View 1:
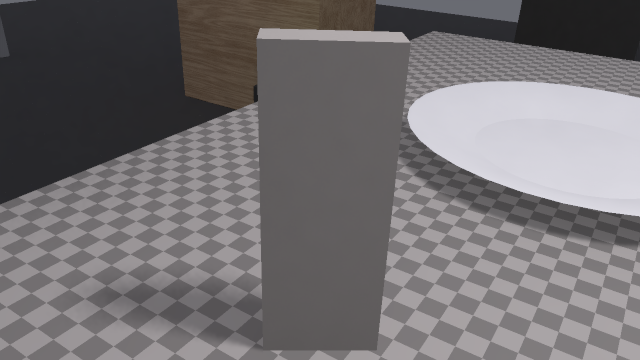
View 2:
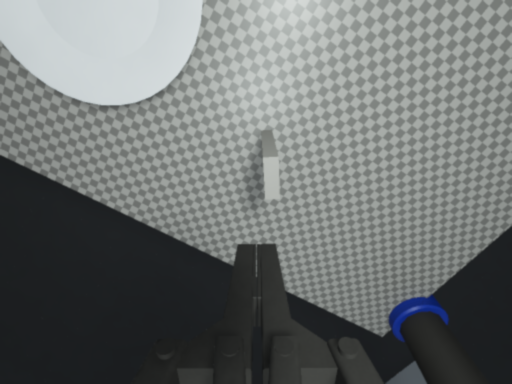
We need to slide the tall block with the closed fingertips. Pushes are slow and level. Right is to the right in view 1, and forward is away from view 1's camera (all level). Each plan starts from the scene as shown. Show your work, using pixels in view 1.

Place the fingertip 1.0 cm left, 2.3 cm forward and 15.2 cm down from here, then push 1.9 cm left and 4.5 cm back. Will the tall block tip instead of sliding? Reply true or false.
Center of mass: [325, 208]
Path: [370, 42] to [316, 77]
The push is 10.1 cm up, and the edge of the base is 0.8 cm past the center of mass.
Tipping takes table friction over about 0.1, and most tables have more.
Answer: true

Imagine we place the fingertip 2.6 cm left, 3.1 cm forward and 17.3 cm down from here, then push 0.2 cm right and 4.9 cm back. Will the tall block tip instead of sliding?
Center of mass: [325, 208]
Path: [322, 93] to [329, 145]
The push is 8.0 cm up, and the edge of the base is 0.7 cm past the center of mass.
Tipping takes table friction over about 0.1, and most tables have more.
Answer: Yes.
